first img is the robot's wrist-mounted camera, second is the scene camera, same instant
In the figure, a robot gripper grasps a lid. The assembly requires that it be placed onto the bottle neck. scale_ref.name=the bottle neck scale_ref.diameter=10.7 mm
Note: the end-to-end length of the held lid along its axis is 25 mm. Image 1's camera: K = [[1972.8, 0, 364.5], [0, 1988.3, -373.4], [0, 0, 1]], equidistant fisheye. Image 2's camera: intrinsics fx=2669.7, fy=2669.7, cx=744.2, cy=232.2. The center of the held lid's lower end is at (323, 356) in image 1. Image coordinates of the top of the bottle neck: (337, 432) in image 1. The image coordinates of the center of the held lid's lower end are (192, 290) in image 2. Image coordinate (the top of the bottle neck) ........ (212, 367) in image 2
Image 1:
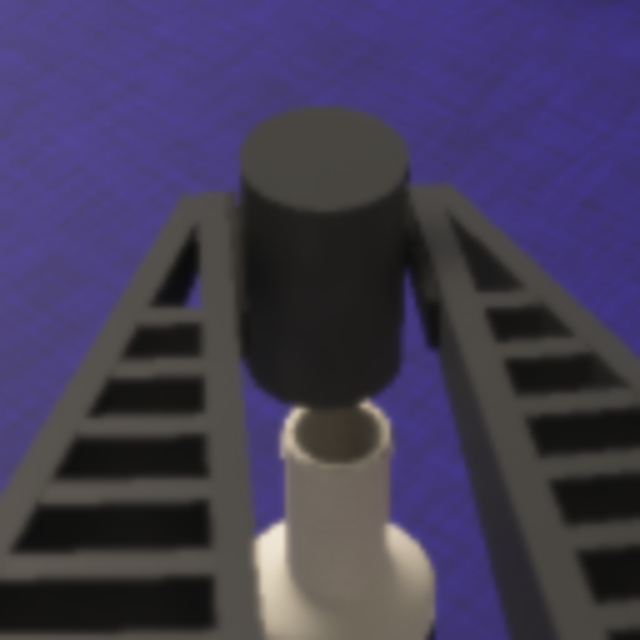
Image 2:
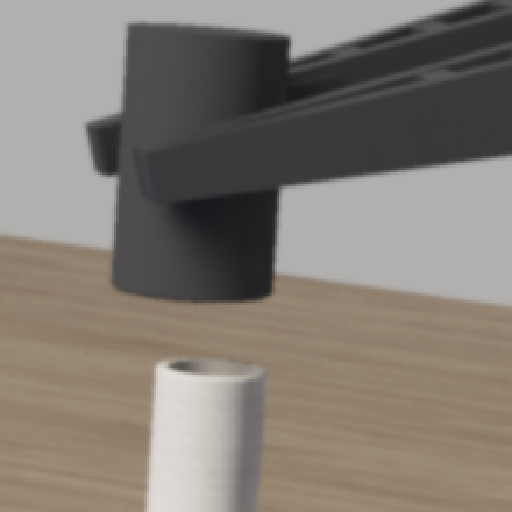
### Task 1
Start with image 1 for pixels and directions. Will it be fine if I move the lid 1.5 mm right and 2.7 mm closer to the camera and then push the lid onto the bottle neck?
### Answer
Yes. It's already straight, so go ahead.
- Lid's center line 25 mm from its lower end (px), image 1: (323, 157)
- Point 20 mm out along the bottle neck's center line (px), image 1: (339, 283)
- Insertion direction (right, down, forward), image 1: [-0.02, 0.92, 0.39]
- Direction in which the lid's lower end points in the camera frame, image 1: [-0.01, 0.92, 0.39]
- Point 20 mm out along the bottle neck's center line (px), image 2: (226, 164)
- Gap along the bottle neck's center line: 7.8 mm
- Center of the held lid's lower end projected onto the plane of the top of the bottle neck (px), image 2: (186, 370)
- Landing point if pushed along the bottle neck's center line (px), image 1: (323, 412)
